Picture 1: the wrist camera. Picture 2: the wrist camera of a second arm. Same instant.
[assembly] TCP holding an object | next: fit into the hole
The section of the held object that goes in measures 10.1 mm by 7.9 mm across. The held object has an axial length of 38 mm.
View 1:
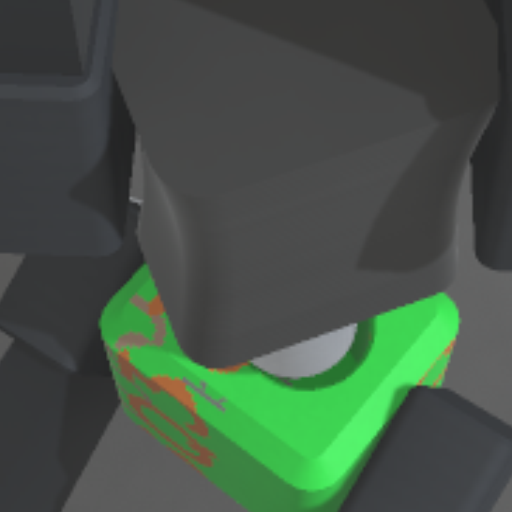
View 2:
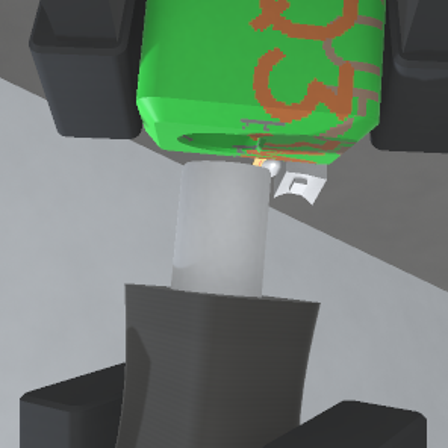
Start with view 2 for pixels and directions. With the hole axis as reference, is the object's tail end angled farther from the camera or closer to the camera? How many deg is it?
0 degrees

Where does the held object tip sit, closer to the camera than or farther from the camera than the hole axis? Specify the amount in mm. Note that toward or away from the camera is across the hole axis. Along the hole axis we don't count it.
closer, 1.4 mm

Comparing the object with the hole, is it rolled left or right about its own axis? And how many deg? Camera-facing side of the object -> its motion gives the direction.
right, 30 degrees
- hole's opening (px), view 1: (304, 324)
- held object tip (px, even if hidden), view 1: (293, 322)
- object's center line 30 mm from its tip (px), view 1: (303, 121)
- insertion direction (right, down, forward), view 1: [-0.02, 0.40, 0.92]
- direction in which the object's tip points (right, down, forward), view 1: [-0.02, 0.40, 0.92]
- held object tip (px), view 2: (228, 168)
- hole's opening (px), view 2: (229, 143)
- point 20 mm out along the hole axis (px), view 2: (214, 325)
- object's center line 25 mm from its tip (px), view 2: (207, 403)
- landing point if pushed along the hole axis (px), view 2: (230, 141)
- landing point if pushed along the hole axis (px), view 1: (293, 336)
